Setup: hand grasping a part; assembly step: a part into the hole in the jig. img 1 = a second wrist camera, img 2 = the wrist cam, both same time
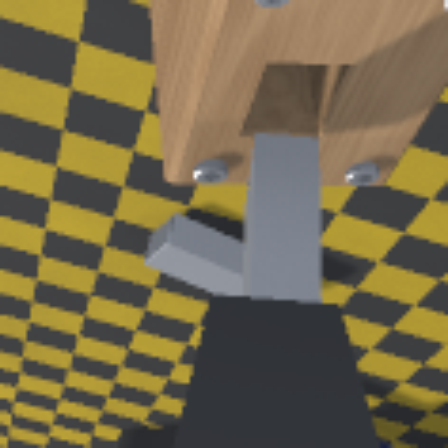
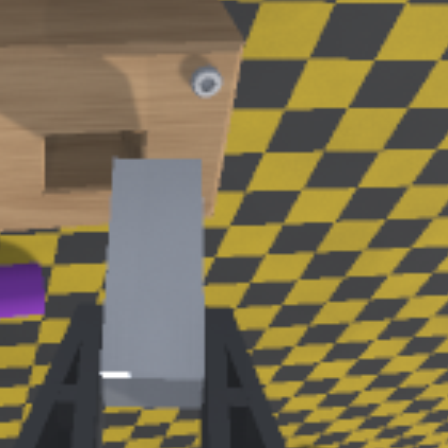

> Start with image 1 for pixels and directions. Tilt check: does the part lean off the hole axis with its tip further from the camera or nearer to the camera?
further

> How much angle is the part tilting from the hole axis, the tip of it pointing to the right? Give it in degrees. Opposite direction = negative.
6

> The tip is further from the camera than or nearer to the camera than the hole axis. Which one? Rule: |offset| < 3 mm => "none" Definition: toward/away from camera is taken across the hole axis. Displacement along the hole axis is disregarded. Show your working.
Image 1: tip at (281, 169), hole at (295, 103)
Image 2: tip at (157, 175), hole at (93, 162)
Let g be the gap along the axis, d the offset away from image 1's camera, and s the offset to the right in image 1
s ≈ -2.9 mm
In image 1 it looks 8.1 mm out along the axis: 0.84 g + 0.54 d + 0.01 s = 8.1
In image 2 it looks 8.7 mm across the axis (right is positive): 1.0 d - 0.02 s = 8.7
Solving: g = 4.1 mm, d = 8.6 mm
Answer: further

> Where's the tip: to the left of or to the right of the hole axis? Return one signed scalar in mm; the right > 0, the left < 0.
-2.9

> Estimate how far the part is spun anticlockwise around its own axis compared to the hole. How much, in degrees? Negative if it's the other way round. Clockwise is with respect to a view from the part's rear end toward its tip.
6

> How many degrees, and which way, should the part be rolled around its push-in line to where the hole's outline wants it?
6° clockwise.

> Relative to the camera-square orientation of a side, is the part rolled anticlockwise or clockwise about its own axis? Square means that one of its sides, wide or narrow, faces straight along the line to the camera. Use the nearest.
clockwise
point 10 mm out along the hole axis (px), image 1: (305, 173)
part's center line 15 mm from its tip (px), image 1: (280, 258)
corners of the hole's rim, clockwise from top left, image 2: (46, 137), (144, 133), (138, 186), (45, 191)
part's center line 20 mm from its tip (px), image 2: (154, 277)
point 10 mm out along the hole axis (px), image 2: (105, 201)
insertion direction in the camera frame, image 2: [-0.20, -0.69, 0.69]
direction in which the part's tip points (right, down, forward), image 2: [0.04, -0.81, 0.59]
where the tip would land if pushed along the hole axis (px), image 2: (151, 160)
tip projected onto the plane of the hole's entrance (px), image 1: (277, 142)

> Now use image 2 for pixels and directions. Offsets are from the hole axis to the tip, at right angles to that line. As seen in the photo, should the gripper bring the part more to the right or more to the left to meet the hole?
It should bring it more to the left.
